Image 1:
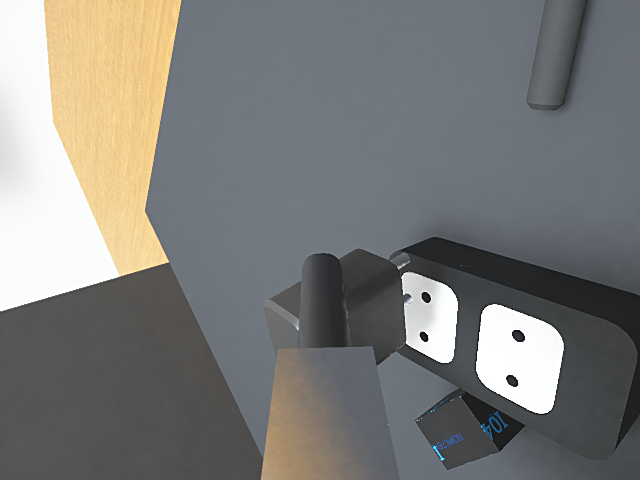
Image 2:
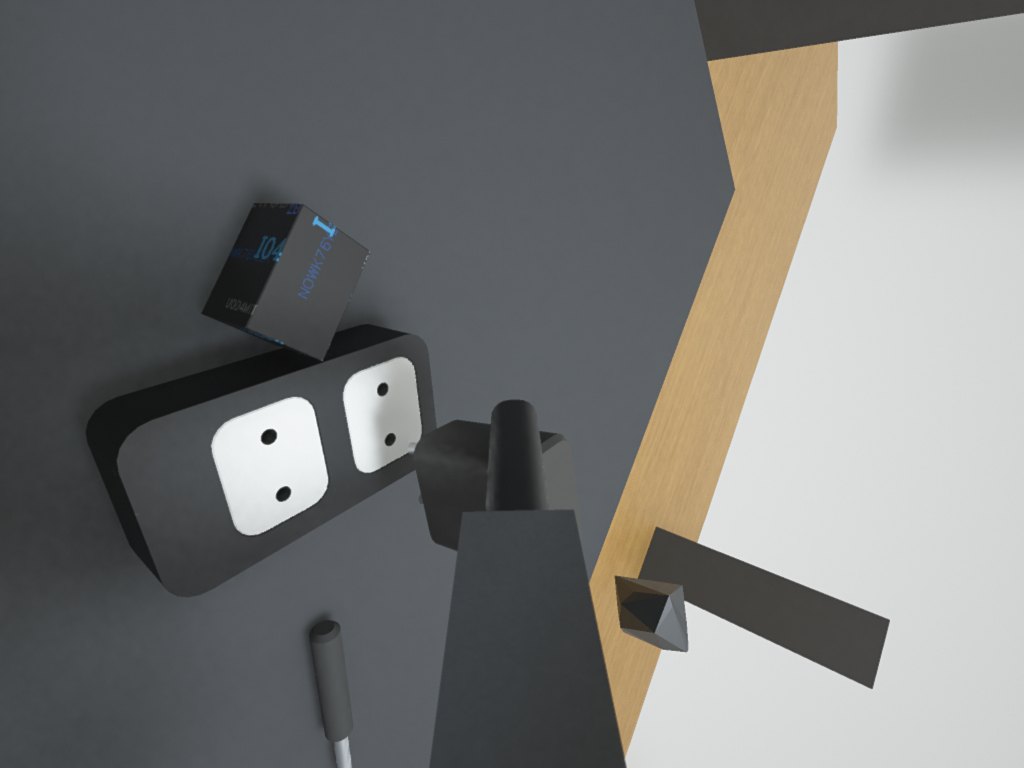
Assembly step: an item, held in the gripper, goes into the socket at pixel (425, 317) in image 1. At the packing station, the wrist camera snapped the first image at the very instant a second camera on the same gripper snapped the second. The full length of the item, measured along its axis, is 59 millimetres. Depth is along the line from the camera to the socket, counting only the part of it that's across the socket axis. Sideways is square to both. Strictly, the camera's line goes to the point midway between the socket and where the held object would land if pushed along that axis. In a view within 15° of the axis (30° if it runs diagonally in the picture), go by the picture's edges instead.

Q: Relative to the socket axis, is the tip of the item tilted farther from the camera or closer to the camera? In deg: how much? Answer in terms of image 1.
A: Closer, 7°
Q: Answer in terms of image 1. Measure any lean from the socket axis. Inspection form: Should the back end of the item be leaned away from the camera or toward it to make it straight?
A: The back end should be leaned 7° toward the camera.
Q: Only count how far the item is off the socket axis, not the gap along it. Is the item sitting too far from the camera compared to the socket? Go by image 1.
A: No
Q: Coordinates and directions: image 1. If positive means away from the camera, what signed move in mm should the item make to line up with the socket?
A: +12 mm
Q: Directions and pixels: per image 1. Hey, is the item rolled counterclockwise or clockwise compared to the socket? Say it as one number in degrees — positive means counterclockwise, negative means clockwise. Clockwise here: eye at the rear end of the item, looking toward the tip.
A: -2
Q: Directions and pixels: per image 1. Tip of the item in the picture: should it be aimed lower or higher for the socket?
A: lower
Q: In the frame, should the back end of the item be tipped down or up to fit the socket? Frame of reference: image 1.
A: up
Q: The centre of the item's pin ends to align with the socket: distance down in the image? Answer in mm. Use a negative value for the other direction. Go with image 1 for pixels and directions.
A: 17
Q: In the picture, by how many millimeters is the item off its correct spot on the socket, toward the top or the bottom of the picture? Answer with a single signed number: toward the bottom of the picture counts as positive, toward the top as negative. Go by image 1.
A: -17 mm
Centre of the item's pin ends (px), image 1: [407, 278]
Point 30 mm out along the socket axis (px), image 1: [375, 345]
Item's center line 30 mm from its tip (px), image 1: [353, 315]
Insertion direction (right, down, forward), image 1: [0.77, -0.25, 0.59]
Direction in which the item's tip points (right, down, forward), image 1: [0.76, -0.40, 0.51]
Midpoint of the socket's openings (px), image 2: [386, 415]
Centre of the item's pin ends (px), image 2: [417, 473]
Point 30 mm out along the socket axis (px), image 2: [449, 439]
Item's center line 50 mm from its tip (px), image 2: [531, 501]
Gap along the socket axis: 9 mm
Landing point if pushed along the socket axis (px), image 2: [399, 464]
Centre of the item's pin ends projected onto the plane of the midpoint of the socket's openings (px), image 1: [423, 270]
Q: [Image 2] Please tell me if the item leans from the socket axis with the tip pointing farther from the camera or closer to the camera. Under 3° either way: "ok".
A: Farther
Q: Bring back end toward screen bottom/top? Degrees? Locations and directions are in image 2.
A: Toward screen bottom, 8°
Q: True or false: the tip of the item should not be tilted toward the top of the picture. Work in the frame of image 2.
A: False
